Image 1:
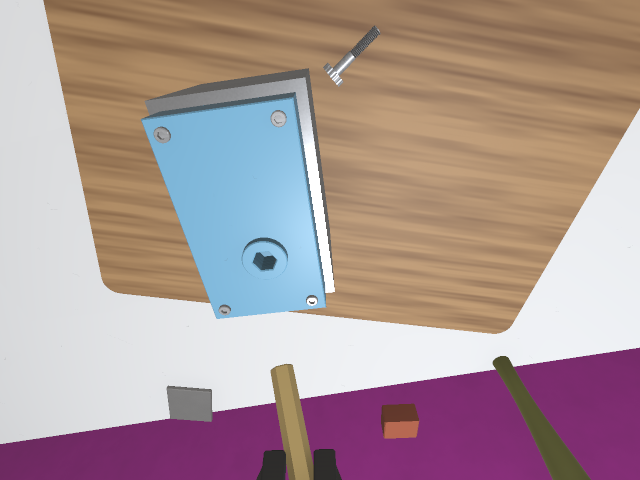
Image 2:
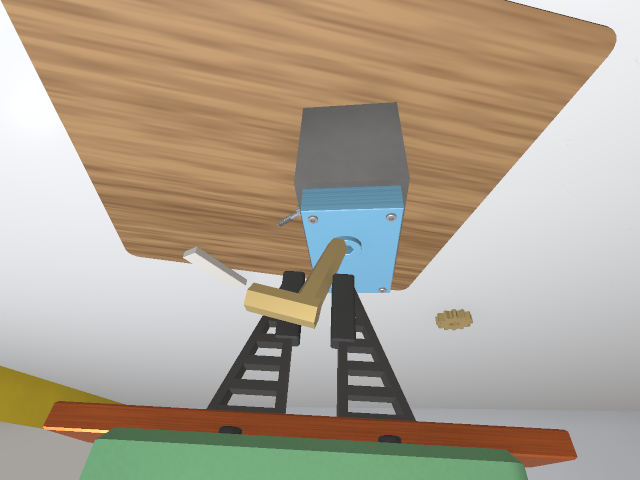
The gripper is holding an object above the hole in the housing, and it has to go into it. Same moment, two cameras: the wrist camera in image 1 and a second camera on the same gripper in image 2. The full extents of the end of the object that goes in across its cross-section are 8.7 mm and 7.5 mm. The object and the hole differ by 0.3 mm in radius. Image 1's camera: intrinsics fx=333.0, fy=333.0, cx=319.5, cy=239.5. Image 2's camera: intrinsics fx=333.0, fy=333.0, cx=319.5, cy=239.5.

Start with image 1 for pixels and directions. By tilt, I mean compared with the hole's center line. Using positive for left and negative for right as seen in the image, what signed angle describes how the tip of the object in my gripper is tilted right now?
19°
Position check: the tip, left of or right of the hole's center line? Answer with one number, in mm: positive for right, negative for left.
13
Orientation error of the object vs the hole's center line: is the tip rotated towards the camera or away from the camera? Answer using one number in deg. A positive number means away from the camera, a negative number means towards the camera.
-28
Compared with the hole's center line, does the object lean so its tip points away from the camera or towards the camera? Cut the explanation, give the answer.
Towards
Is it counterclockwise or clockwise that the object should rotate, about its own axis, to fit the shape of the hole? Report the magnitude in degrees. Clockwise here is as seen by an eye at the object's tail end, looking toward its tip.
Counterclockwise, 7°
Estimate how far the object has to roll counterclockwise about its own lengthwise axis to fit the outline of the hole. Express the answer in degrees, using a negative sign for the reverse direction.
7
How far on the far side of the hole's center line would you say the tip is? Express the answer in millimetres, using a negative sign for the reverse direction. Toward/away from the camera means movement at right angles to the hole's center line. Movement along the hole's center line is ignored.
32
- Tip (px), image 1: (281, 366)
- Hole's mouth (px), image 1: (264, 261)
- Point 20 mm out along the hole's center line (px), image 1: (256, 294)
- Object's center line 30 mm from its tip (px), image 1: (298, 457)
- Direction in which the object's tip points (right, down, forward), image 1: [-0.25, -0.84, 0.48]
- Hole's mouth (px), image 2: (345, 250)
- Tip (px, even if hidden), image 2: (338, 246)
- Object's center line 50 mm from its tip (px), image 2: (302, 313)
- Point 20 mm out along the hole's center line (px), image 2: (345, 282)
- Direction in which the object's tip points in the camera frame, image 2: [0.25, -0.37, 0.89]
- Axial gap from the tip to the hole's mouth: 21 mm
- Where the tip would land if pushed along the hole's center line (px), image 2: (338, 208)
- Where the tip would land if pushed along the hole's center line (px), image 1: (285, 325)
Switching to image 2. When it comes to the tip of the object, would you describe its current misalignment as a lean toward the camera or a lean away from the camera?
Away
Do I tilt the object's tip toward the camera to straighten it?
Yes.
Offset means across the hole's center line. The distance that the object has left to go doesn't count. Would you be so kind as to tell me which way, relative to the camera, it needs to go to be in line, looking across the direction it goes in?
Away from the camera
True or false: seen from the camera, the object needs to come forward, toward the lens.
False
